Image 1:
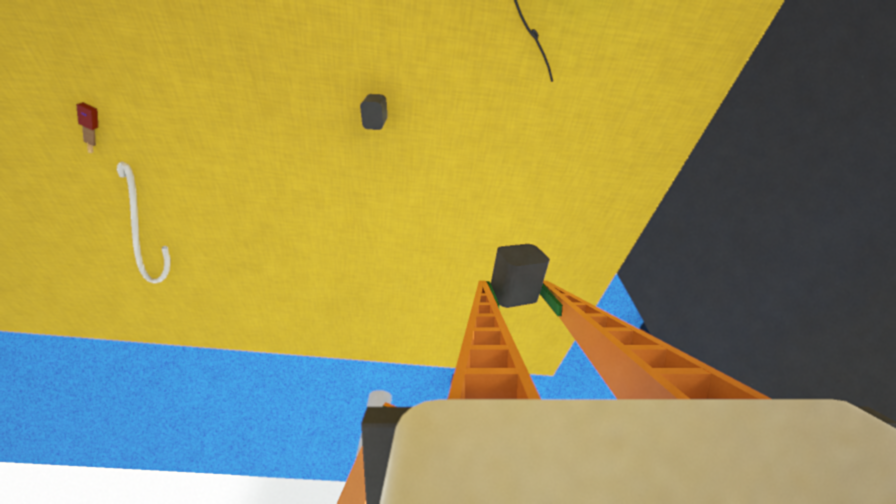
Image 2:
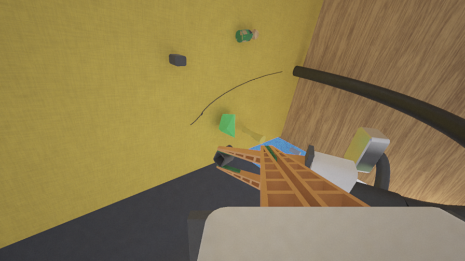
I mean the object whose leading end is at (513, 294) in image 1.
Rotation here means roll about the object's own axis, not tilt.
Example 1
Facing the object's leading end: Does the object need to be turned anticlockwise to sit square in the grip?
yes
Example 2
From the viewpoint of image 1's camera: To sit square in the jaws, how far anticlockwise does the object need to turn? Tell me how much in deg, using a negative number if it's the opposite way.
-19
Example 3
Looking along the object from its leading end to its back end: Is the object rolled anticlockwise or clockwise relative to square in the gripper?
clockwise
